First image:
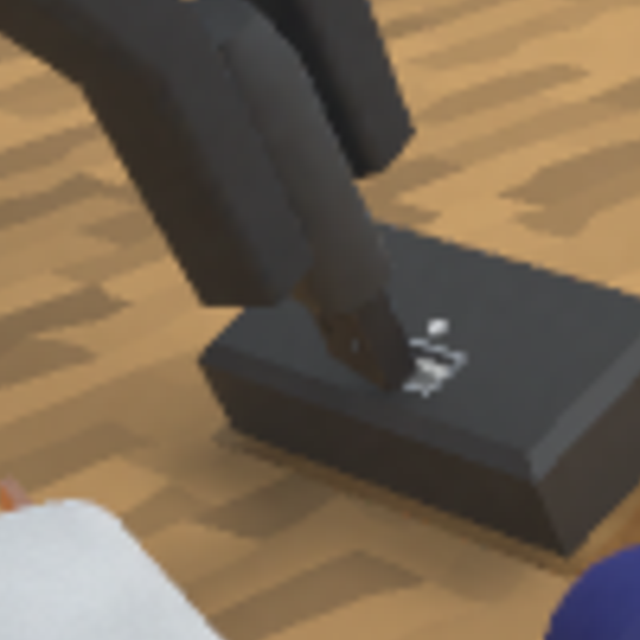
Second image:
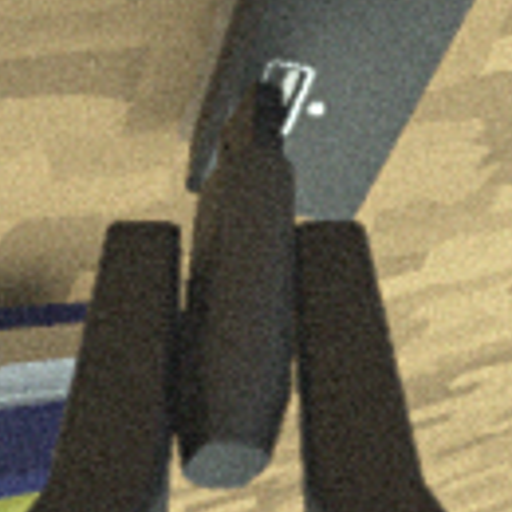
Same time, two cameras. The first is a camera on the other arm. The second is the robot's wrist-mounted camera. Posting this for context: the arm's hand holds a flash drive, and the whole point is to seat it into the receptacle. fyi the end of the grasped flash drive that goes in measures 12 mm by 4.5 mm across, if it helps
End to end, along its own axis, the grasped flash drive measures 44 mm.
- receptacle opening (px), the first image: (405, 361)
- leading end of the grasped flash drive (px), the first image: (376, 364)
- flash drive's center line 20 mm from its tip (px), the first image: (306, 217)
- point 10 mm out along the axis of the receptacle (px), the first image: (373, 290)
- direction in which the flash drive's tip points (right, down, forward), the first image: [0.36, 0.58, 0.73]
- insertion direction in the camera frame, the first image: [0.35, 0.60, 0.72]
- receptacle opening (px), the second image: (278, 98)
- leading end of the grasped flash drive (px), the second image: (251, 109)
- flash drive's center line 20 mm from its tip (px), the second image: (241, 239)
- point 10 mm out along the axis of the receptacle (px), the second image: (277, 156)
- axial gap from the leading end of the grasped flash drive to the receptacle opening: 2.8 mm
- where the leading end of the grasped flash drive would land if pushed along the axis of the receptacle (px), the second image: (252, 94)
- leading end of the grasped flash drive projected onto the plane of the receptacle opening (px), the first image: (385, 383)
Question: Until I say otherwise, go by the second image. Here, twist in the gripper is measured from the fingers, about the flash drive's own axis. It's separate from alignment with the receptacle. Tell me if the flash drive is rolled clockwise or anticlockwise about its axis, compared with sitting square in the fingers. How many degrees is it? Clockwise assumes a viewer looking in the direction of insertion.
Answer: clockwise, 24°
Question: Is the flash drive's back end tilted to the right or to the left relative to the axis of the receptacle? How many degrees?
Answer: left, 1°
